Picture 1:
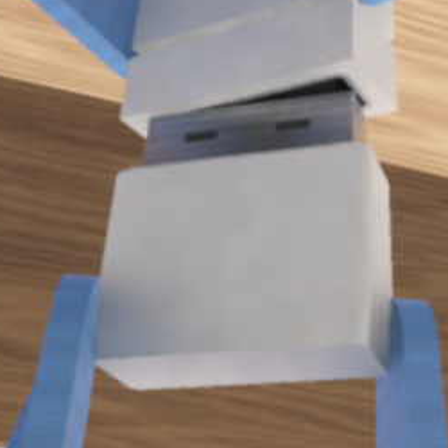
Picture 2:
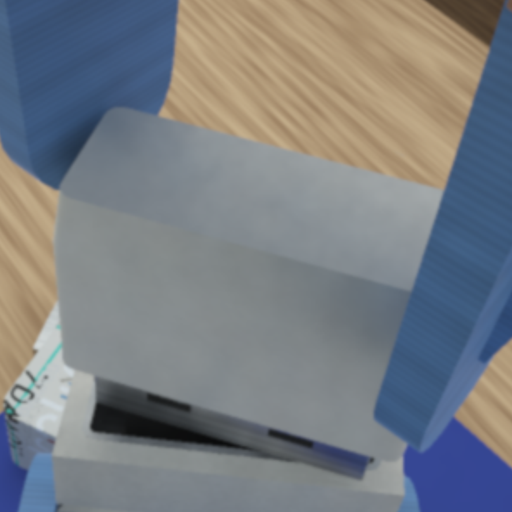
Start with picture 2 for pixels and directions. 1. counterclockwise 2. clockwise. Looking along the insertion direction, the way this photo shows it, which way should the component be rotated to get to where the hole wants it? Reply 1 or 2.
1
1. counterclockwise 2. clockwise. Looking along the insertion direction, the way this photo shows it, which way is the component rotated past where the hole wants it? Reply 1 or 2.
2
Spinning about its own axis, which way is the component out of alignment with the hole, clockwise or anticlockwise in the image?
It's out clockwise.
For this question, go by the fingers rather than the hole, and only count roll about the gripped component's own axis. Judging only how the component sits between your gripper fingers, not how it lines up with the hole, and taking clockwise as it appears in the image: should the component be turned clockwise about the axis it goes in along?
Yes
